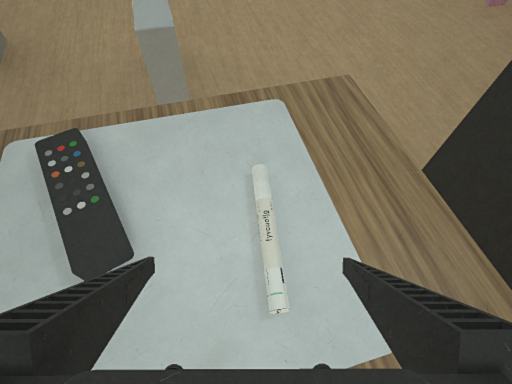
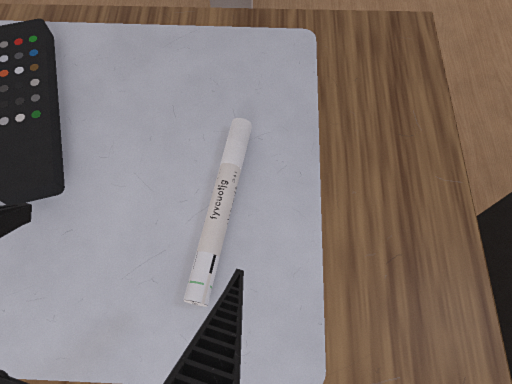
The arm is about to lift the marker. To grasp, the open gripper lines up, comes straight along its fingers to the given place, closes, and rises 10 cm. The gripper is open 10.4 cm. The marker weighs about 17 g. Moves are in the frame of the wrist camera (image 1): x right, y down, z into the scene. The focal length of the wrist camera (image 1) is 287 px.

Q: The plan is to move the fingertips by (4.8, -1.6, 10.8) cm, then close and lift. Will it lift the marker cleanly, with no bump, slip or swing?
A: Yes
